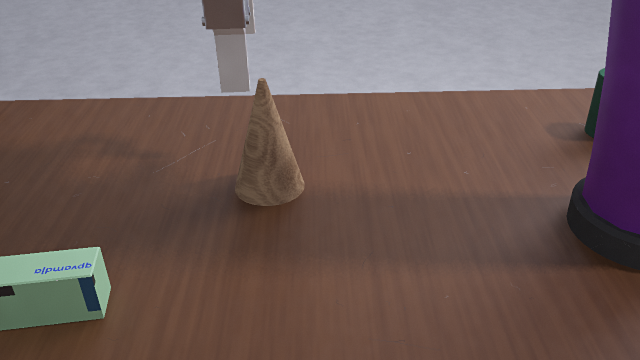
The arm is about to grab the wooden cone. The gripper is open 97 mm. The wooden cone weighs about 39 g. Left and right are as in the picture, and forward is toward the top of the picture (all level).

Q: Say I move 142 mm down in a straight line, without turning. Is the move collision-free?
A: No.
